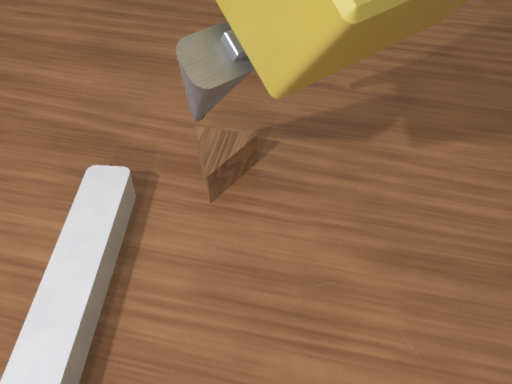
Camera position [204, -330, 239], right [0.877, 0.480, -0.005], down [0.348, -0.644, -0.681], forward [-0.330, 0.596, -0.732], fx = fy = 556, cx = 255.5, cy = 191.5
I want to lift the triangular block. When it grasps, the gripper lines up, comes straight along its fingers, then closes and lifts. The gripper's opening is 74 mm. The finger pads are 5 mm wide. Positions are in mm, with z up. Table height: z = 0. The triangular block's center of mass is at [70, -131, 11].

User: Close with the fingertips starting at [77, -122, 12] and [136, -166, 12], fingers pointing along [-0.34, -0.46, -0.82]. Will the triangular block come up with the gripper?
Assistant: No
